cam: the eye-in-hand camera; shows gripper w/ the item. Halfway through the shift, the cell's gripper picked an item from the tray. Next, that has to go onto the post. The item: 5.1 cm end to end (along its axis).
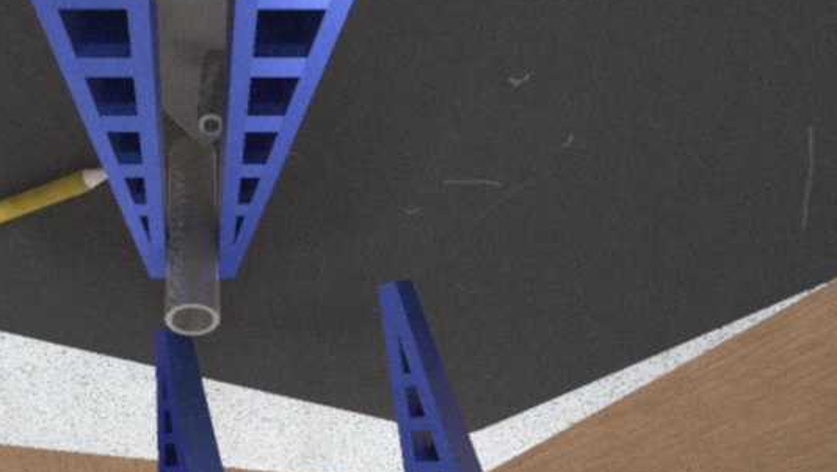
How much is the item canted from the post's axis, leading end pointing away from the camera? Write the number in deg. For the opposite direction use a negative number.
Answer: 2.7
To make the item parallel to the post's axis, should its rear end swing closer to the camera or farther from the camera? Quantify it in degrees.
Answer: Farther, 2.7°
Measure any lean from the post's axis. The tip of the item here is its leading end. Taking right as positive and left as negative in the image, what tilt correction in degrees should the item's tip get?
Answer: 4.2°
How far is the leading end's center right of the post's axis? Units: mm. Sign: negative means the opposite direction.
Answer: -4.3
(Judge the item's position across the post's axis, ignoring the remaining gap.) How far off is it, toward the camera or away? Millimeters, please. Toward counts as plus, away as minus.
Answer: +2.8 mm
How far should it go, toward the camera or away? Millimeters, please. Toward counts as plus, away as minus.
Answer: -2.8 mm
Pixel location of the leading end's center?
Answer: (192, 154)
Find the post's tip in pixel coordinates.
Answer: (211, 125)
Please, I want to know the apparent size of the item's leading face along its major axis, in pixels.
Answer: 46 px
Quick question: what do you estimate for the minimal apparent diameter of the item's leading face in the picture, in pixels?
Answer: 37 px
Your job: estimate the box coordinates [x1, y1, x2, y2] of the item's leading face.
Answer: [169, 134, 215, 172]
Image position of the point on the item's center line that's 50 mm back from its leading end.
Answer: (192, 316)
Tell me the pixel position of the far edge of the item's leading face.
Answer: (190, 172)
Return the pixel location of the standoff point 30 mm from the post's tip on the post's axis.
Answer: (203, 211)
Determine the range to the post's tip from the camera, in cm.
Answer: 17.5 cm
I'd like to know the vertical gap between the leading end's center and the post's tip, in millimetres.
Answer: 14.1 mm
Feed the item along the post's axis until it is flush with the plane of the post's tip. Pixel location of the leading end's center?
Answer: (196, 114)
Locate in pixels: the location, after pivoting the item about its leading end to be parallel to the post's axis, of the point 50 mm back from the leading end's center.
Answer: (174, 321)
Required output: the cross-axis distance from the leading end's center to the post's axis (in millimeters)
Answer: 5.1 mm
